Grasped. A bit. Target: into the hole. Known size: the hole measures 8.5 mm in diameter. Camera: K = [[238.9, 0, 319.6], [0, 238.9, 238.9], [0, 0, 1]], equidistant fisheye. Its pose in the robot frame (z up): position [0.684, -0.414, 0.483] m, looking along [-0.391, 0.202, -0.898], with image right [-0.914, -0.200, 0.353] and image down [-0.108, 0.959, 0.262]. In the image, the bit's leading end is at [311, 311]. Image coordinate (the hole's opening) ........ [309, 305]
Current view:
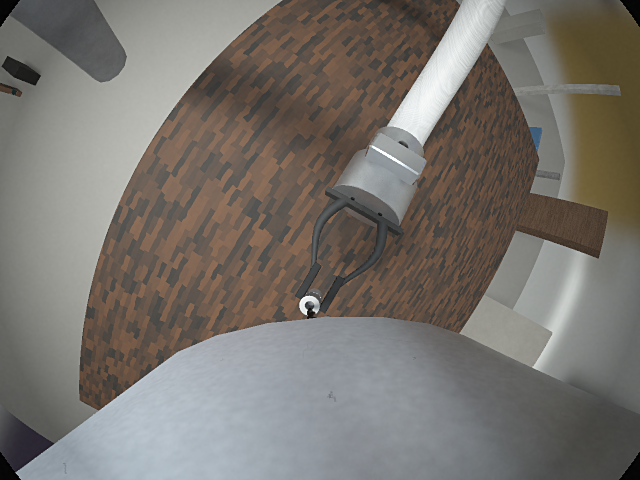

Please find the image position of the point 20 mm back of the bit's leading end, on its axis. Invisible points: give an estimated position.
[311, 317]

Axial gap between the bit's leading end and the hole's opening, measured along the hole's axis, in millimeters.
Can't tell exactly from nearly end-on: roughly 2 to 25 mm. A side view would help.

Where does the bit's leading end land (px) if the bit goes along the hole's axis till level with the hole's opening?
[312, 308]

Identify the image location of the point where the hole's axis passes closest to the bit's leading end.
[307, 308]

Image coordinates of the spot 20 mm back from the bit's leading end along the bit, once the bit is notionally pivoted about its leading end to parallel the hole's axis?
[308, 317]

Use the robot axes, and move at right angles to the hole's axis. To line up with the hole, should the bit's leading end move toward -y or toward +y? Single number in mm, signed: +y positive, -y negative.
-1.4

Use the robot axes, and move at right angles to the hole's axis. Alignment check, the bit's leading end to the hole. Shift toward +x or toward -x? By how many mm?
+x, 2.8 mm

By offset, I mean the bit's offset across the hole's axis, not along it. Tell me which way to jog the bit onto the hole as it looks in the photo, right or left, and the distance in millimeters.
Left, 2.9 millimeters

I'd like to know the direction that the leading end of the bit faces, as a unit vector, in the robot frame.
[-0.34, 0.27, -0.90]

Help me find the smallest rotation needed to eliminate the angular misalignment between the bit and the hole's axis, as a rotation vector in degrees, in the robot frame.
[-1, 7, 3]

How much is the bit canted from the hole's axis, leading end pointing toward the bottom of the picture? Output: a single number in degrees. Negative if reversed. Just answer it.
0

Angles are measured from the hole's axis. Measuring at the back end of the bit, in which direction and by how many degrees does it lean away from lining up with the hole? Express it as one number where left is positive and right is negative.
-8°
